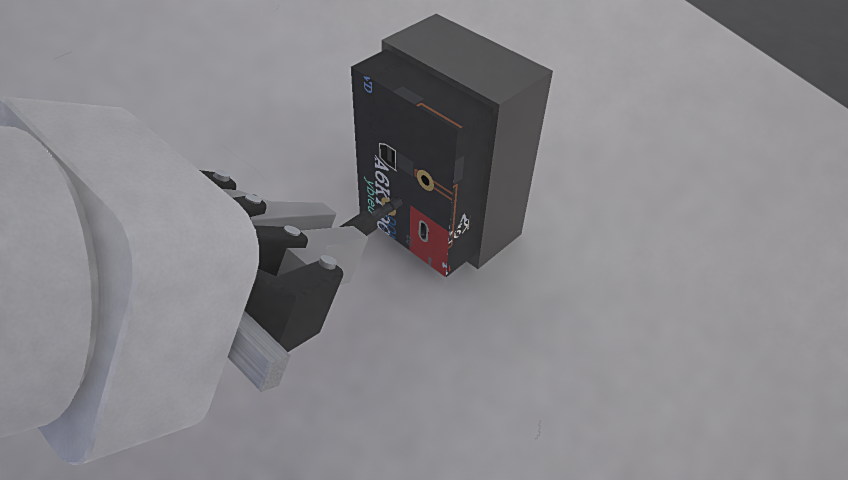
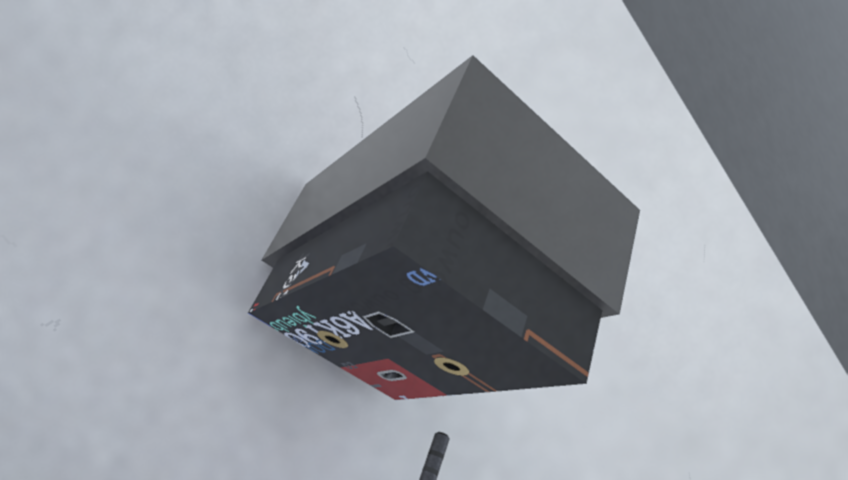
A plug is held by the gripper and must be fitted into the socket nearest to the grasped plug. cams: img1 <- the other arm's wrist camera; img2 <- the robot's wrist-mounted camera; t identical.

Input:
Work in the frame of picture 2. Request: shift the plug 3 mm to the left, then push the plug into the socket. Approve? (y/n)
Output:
Yes. It's already straight, so go ahead.
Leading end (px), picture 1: (399, 200)
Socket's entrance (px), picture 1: (425, 180)
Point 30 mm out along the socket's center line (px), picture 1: (362, 221)
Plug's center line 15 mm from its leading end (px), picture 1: (367, 221)
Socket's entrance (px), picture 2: (451, 366)
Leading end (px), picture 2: (443, 434)
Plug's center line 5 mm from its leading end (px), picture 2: (435, 456)
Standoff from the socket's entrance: 15 mm
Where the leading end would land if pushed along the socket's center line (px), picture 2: (464, 370)
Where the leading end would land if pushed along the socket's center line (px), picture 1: (430, 179)
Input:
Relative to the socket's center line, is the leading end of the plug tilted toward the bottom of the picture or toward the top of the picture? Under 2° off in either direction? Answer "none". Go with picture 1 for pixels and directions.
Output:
none
